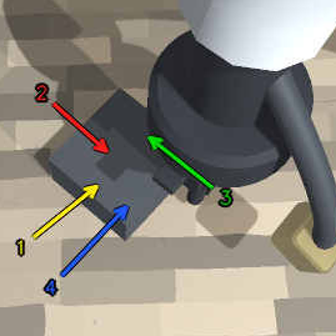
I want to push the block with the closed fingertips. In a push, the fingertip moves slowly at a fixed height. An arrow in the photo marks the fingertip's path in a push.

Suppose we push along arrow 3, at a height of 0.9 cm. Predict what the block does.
It slides, and turns counterclockwise by about 35° (seen from above).

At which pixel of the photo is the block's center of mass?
(122, 164)

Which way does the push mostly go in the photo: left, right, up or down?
left

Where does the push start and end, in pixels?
From (211, 186) to (150, 137)
